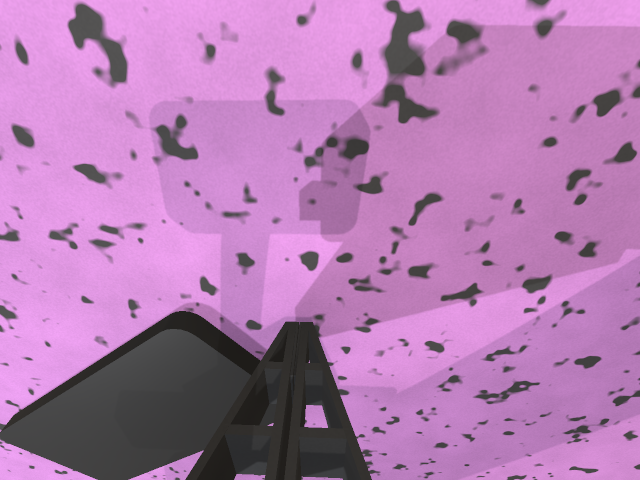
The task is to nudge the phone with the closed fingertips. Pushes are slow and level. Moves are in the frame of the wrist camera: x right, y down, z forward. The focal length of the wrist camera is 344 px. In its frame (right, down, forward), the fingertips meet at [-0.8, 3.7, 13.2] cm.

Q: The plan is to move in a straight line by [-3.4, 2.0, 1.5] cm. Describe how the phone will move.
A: It slides along with almost no turn.

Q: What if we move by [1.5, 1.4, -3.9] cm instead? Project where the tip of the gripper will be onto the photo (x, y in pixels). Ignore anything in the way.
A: [344, 426]

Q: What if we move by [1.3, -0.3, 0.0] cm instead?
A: [334, 329]

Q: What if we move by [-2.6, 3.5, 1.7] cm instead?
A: [241, 406]

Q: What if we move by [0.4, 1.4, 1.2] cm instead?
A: [310, 363]

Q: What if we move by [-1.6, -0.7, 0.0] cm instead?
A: [257, 318]
